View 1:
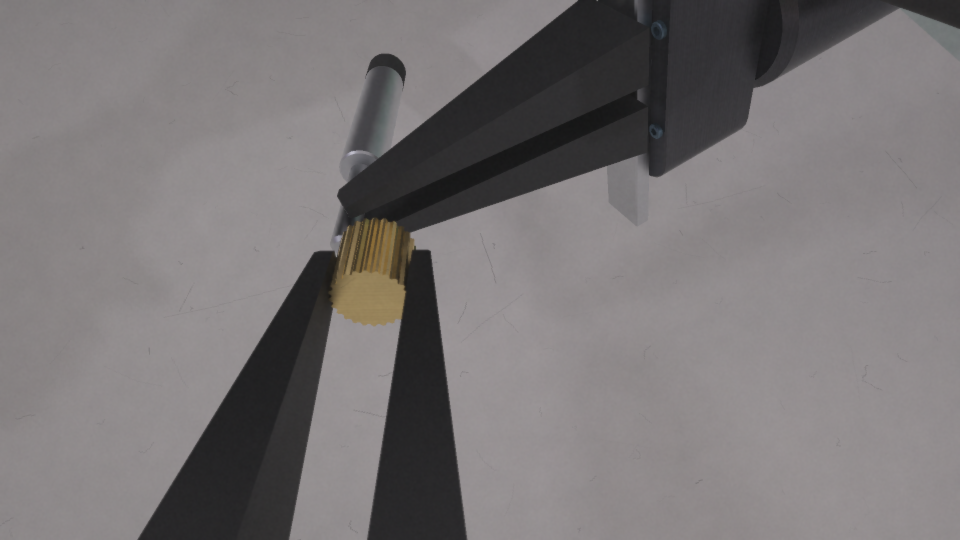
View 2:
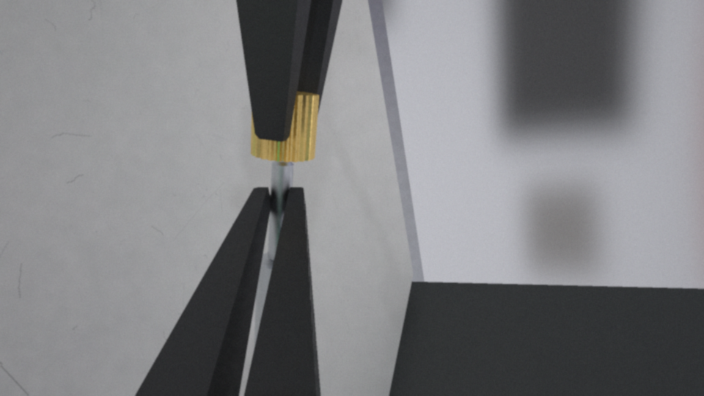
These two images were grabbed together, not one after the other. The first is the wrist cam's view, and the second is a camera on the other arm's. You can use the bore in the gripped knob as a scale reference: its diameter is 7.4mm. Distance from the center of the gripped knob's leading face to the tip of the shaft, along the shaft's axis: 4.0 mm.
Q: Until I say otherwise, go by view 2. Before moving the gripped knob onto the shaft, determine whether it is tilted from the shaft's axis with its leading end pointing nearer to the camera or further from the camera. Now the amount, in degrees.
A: Further, 1 deg
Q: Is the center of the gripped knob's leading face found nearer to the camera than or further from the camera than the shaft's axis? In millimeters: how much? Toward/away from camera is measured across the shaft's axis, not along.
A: Nearer, 11.2 mm
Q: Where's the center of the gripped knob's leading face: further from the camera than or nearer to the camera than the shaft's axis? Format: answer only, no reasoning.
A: Nearer
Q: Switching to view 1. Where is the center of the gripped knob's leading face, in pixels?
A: (378, 246)
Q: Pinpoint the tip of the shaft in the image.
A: (343, 248)
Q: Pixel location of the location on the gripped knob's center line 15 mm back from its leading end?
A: (371, 289)
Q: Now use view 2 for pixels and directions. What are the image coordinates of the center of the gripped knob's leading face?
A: (283, 155)
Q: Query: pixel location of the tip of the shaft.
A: (283, 160)
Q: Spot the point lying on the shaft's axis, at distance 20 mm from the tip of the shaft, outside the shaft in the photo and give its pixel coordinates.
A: (286, 98)
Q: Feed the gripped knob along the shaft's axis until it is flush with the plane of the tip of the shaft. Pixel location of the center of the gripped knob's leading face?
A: (282, 168)
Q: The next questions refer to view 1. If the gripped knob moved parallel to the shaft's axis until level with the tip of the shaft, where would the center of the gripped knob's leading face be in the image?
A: (380, 236)
